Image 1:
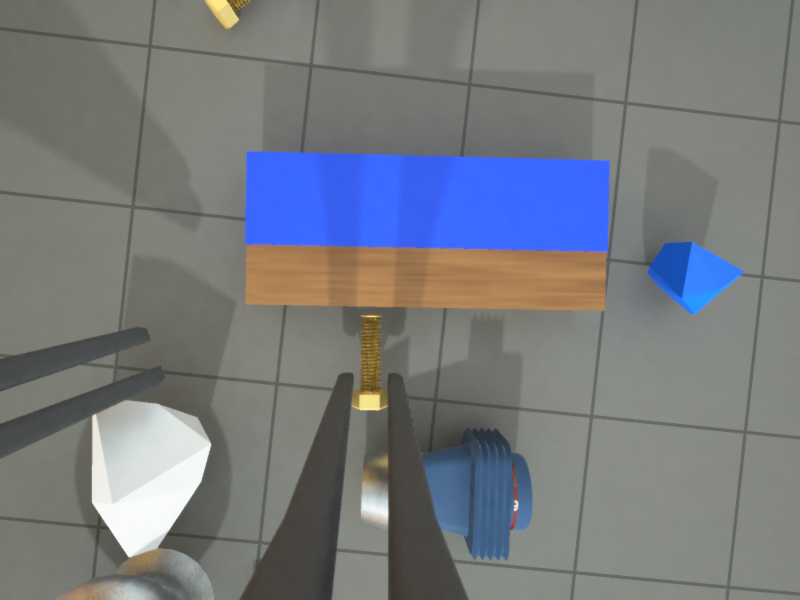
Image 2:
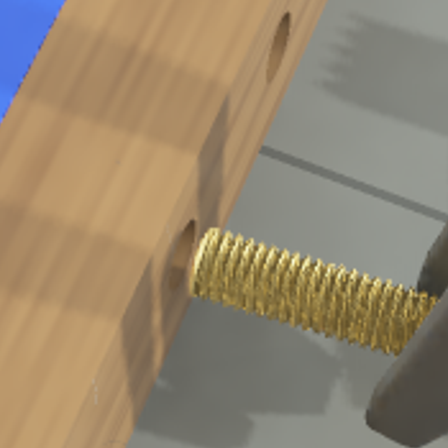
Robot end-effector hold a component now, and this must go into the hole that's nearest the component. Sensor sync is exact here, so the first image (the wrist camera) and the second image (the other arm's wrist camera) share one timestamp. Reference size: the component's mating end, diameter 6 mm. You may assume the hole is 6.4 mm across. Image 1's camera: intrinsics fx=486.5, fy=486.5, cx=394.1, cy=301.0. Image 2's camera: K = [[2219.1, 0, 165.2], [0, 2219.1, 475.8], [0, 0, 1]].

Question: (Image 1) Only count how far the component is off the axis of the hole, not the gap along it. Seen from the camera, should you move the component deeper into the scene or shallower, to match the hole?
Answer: Deeper
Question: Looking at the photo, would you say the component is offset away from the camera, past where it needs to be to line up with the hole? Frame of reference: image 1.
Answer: No
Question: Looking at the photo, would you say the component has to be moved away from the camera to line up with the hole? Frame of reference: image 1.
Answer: Yes
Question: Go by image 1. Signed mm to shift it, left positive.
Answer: -2.4 mm
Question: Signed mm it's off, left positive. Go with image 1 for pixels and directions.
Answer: 2.4 mm
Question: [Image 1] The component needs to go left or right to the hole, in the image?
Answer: Right
